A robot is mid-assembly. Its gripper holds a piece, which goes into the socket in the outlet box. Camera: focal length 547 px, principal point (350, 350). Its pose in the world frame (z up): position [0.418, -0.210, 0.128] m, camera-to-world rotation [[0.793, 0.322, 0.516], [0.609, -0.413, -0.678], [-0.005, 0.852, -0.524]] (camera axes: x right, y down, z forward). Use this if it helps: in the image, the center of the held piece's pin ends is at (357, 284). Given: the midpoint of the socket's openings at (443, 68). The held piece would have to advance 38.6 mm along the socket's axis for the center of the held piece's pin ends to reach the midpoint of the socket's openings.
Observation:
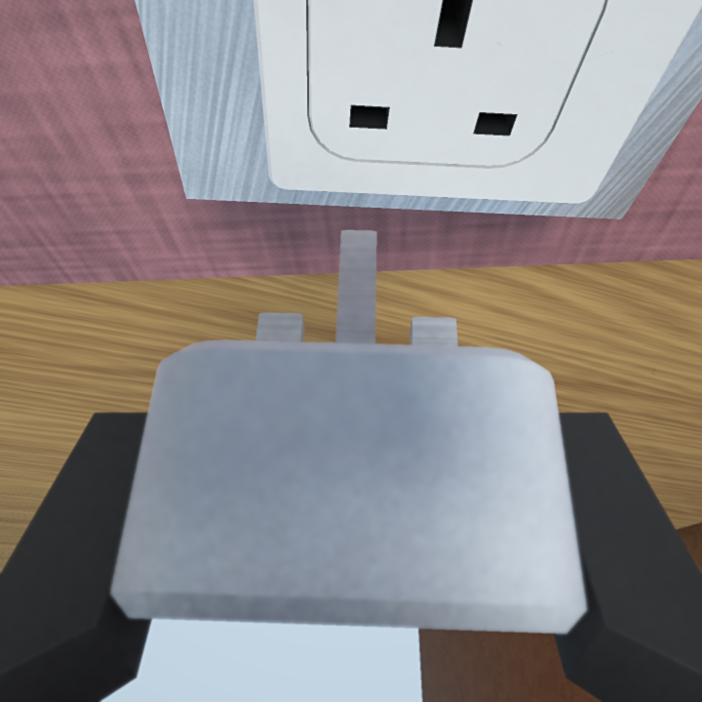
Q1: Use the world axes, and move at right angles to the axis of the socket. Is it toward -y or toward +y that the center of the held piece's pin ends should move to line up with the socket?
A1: +y
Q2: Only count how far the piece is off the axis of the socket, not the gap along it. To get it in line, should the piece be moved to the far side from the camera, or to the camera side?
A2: To the camera side, 4.4 mm.
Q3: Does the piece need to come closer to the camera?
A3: Yes.
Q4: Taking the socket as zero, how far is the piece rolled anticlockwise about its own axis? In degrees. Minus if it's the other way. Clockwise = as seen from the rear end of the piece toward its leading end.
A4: 3
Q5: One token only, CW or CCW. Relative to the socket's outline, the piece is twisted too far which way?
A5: CCW
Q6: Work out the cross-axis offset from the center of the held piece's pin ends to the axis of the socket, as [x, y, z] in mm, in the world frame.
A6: [6.9, 13.3, 0.0]
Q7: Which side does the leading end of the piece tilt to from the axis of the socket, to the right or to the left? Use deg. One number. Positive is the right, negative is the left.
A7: 2
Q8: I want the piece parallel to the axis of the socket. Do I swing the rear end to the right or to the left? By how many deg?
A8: 2 degrees right
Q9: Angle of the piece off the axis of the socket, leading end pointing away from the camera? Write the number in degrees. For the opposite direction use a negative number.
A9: -5
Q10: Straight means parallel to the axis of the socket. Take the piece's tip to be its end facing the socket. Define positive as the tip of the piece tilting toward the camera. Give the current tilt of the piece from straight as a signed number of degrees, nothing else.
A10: 5
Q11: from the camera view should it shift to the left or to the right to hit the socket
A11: to the right
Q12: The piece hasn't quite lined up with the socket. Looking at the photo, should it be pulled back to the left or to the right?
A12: It should be pulled back to the right.
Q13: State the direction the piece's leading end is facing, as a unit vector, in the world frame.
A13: [-0.03, 0.09, -1.00]
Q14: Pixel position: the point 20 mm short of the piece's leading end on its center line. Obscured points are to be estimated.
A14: (353, 429)
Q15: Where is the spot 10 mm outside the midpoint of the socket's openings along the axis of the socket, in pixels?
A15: (449, 107)
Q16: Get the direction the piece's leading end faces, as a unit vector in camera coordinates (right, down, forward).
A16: [0.03, -0.89, 0.45]
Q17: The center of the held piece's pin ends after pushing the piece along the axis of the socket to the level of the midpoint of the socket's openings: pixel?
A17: (357, 103)
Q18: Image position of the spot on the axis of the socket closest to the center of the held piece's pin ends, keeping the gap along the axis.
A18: (469, 252)
